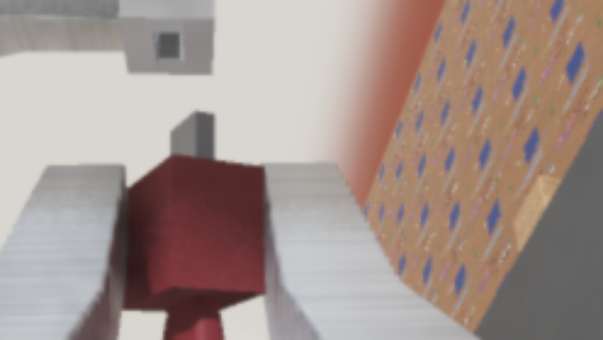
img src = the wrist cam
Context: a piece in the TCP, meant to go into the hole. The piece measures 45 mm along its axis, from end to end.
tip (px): (192, 122)
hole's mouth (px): (168, 48)
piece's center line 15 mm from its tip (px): (192, 235)
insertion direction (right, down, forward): [-0.03, -0.93, 0.37]
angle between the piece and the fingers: 48 degrees
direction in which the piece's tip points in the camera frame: [-0.03, -0.93, 0.37]
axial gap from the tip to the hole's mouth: 10.6 mm
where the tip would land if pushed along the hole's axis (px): (192, 48)
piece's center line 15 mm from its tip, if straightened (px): (190, 235)
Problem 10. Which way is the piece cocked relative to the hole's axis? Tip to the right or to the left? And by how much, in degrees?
1 degree left
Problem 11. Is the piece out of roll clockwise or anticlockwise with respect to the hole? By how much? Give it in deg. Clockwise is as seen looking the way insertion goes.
24 degrees clockwise
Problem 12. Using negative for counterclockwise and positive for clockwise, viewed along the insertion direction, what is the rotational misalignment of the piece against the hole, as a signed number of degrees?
+24°
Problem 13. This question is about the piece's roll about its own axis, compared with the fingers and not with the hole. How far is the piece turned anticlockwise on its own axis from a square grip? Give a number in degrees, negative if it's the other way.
-24
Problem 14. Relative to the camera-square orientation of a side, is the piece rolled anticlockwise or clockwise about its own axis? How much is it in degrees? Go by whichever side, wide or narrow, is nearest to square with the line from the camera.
24 degrees clockwise
